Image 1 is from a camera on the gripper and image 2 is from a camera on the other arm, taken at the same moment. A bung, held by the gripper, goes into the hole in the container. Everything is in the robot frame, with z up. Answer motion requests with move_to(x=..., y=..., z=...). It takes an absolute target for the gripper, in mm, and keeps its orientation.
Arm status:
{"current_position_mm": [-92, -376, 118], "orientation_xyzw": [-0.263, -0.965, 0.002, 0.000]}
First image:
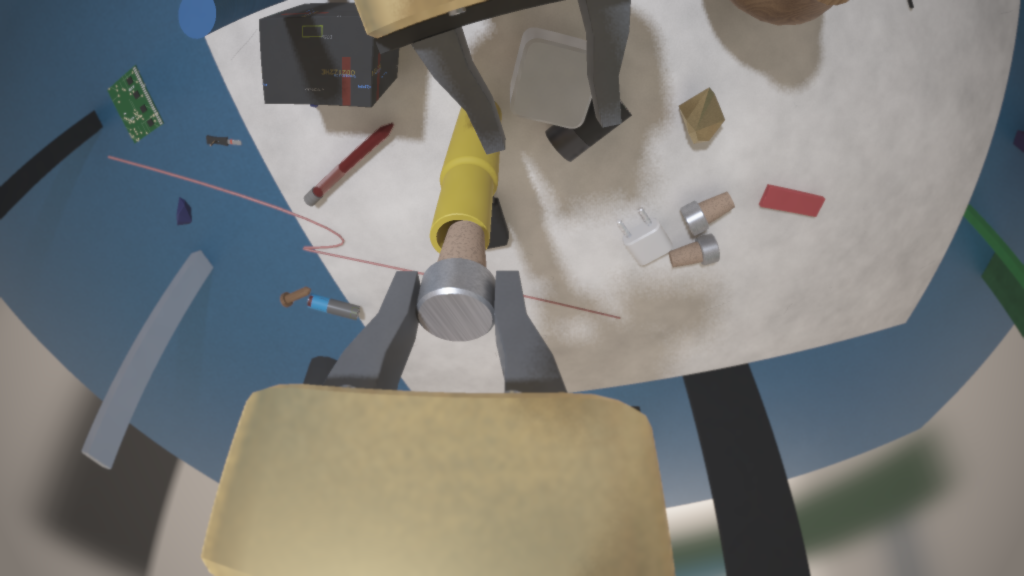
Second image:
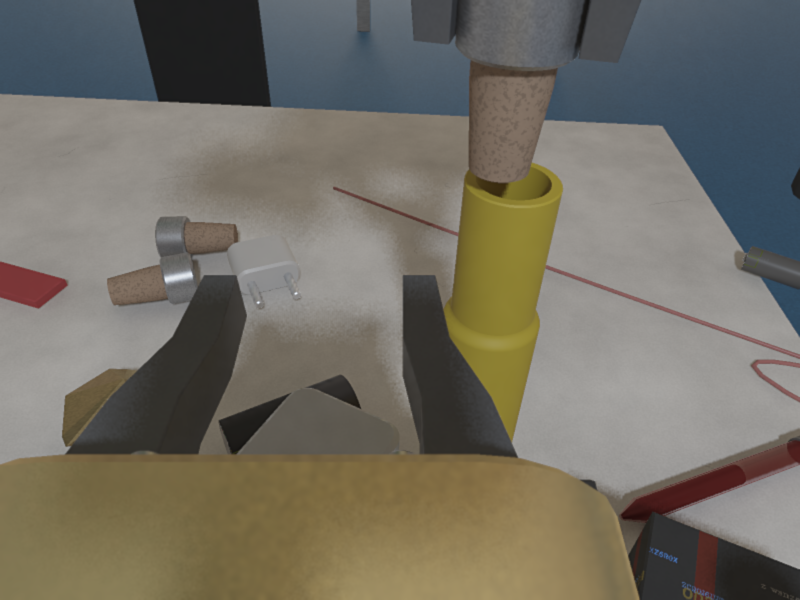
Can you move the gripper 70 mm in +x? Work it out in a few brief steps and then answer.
Now at [-92, -376, 118]
Move by [70, 0, 0]
x: -92 + 70 = -22
y: -376 + 0 = -376
z: 118 + 0 = 118
Answer: move_to(x=-22, y=-376, z=118)
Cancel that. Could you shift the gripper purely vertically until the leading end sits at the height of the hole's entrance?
move_to(x=-92, y=-376, z=112)
